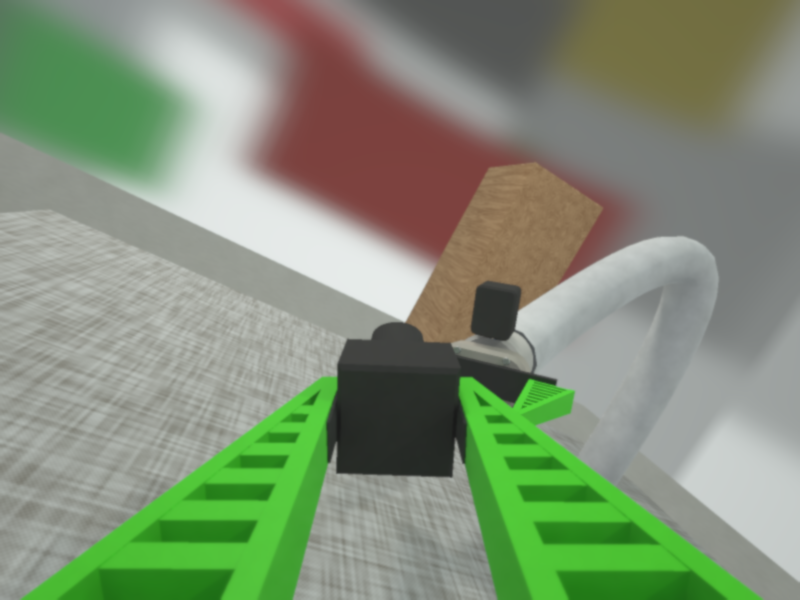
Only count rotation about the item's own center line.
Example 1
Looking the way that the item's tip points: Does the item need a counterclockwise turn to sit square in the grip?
Yes
